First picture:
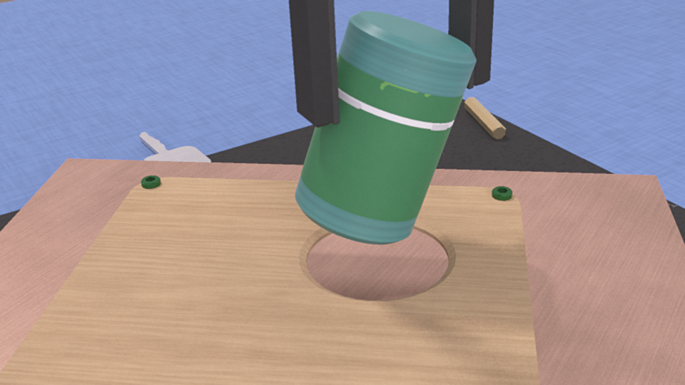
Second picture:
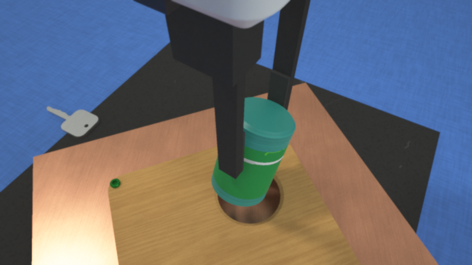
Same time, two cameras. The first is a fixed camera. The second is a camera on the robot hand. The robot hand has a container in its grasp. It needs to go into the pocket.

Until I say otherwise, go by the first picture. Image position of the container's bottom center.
x=351, y=217
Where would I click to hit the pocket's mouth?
x=377, y=254
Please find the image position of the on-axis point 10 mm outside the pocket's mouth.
x=376, y=224
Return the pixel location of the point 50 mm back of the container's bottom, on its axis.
x=409, y=48
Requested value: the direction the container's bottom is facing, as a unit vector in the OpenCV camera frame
[-0.30, 0.88, 0.36]
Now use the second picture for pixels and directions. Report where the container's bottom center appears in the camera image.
x=238, y=186
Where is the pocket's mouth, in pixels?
x=249, y=192
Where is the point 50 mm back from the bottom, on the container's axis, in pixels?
x=262, y=121
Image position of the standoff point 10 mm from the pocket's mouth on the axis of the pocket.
x=249, y=185
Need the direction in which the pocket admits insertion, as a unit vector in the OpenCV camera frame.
[0.00, 0.60, 0.80]
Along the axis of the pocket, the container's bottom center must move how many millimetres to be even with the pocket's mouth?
11.3 mm
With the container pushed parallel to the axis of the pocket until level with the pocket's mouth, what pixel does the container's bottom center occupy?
x=238, y=194
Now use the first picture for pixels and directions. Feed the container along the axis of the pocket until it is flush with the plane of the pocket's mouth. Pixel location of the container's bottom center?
x=352, y=250
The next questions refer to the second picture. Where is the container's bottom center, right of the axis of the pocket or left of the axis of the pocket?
left
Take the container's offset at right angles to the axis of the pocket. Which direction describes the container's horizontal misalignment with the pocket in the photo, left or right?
Left
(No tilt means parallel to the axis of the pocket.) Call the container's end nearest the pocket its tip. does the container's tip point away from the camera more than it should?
no
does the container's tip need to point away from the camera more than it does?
yes
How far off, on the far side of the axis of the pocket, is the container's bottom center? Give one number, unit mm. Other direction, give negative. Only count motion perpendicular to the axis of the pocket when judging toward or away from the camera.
-1.9
